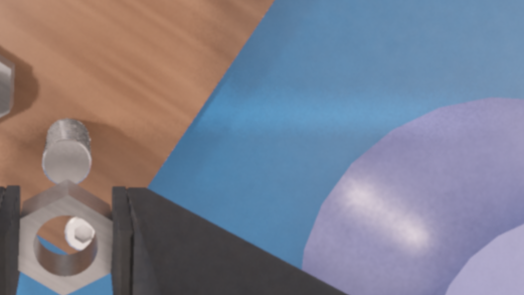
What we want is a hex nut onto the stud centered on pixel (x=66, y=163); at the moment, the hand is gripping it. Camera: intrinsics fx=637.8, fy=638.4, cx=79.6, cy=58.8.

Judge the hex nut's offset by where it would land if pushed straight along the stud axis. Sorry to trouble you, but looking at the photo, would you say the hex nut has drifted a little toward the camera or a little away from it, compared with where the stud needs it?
away
